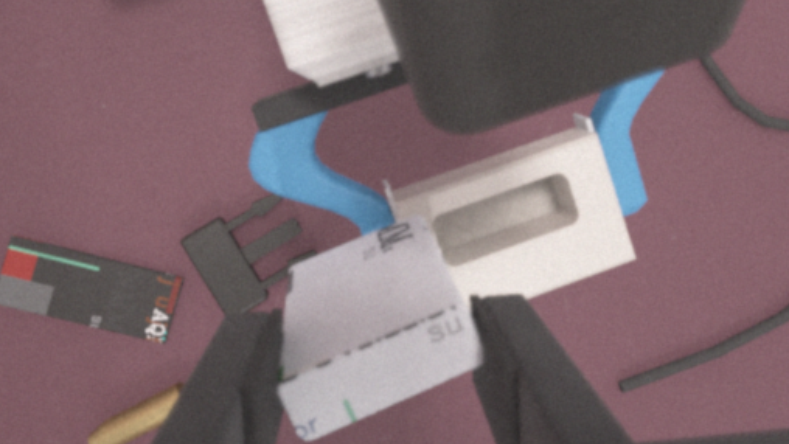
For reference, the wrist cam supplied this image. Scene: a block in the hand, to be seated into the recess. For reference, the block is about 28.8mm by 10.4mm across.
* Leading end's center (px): (363, 262)
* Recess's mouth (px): (506, 219)
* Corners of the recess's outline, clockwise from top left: (429, 217), (565, 169), (581, 221), (447, 270)
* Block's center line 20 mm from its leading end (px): (371, 304)
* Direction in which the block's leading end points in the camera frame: [-0.17, -0.18, 0.97]
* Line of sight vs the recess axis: 16 deg
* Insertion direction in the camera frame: [-0.11, -0.06, 0.99]
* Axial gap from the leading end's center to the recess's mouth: 2.7 mm
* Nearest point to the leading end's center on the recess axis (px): (509, 222)
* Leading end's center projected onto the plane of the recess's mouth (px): (363, 258)

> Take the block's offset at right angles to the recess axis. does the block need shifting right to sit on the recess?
yes

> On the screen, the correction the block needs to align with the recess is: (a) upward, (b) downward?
(a) upward

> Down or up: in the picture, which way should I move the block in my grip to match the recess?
up

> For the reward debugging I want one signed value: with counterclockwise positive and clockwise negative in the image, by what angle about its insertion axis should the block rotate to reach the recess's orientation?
-3°

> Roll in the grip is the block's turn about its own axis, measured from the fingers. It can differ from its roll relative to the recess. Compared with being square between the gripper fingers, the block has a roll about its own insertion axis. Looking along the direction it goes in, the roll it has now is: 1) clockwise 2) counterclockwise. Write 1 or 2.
2

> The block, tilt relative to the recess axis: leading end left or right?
Left

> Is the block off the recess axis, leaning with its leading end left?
Yes

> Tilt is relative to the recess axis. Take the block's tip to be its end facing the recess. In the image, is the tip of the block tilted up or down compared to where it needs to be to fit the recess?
up
